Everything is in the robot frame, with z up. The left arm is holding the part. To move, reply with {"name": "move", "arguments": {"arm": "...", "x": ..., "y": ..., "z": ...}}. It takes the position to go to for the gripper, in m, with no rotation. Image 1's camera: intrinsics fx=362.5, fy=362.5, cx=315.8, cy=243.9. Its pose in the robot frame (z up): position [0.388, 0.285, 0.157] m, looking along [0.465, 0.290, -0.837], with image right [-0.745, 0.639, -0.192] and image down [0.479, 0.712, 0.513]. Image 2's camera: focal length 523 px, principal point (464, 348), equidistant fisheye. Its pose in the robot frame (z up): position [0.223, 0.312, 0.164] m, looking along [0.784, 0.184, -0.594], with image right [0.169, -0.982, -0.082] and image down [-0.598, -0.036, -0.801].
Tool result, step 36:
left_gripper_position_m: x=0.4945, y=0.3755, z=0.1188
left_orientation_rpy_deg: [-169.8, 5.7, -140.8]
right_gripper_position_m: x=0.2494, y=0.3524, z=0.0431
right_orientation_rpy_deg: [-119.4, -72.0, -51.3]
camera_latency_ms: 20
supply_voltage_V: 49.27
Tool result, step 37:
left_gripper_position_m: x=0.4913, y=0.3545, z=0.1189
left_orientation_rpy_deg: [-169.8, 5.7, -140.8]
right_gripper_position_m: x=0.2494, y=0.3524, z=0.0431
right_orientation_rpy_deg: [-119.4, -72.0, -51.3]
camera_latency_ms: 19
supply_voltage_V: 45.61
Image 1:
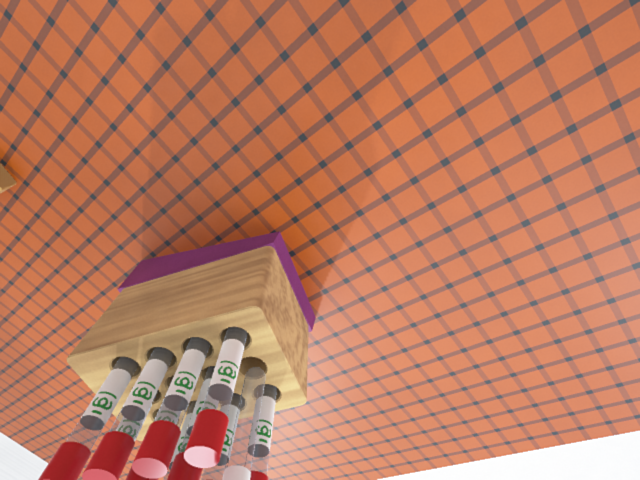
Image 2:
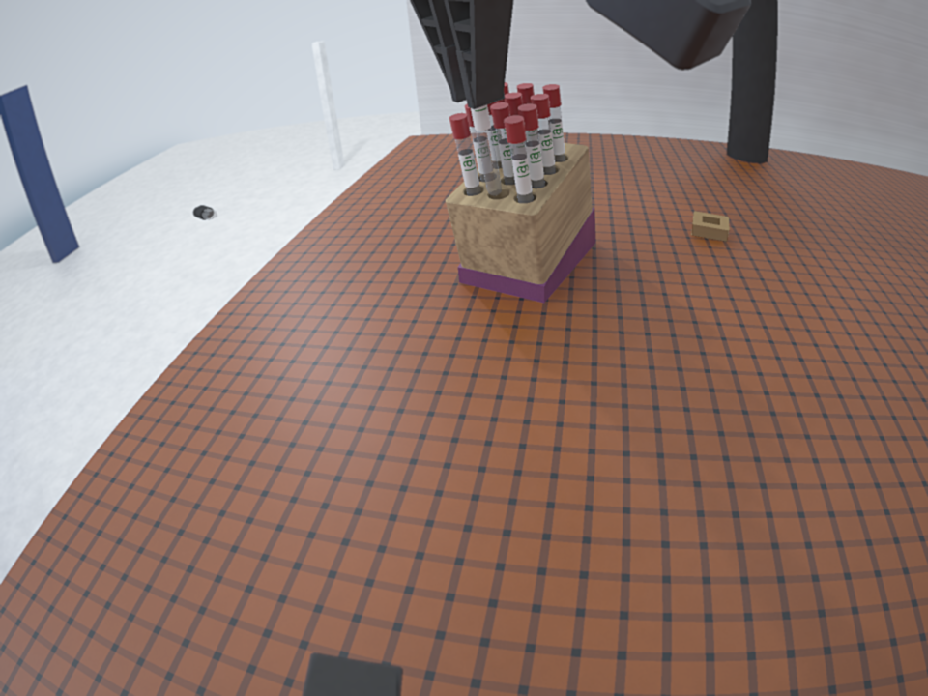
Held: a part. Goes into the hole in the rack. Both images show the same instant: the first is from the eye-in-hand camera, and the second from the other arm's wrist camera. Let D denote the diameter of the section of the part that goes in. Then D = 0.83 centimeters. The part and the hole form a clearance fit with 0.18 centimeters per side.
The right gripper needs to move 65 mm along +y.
{"name": "move", "arguments": {"arm": "right", "x": 0.2494, "y": 0.4174, "z": 0.0431}}
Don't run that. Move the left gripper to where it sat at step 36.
{"name": "move", "arguments": {"arm": "left", "x": 0.4945, "y": 0.3755, "z": 0.1188}}
